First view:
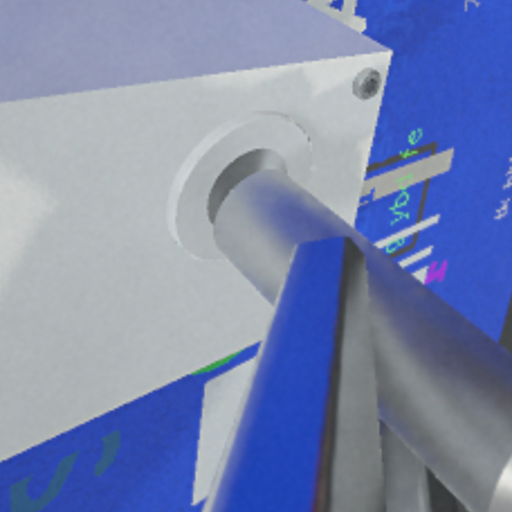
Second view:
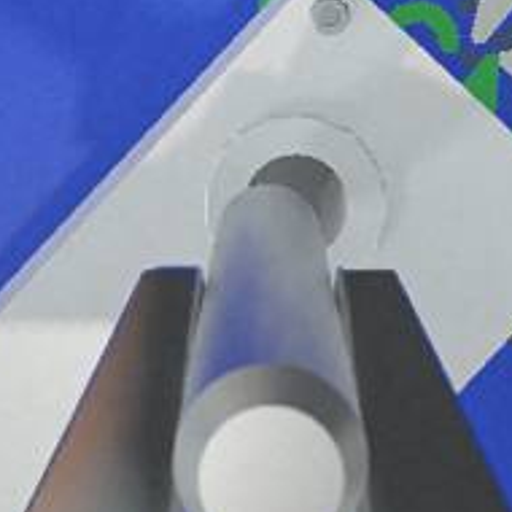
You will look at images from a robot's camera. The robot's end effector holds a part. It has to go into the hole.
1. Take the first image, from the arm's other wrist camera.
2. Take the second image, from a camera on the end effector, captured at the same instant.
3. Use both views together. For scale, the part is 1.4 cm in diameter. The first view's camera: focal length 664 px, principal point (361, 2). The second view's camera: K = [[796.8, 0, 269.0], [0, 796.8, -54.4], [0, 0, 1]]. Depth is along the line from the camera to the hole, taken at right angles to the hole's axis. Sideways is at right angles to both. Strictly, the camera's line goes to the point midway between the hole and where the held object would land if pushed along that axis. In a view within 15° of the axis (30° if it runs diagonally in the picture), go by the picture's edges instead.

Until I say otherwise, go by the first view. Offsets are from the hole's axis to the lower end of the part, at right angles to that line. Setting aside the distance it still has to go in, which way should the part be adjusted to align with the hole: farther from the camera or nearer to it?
Farther

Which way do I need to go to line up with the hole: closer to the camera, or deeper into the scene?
Deeper into the scene.

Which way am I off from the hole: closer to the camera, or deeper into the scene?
Closer to the camera.

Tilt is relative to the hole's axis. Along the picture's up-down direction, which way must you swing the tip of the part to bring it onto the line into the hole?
Upward

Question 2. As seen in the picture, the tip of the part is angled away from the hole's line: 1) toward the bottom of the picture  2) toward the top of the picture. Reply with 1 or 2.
1

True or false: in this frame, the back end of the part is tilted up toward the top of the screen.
True
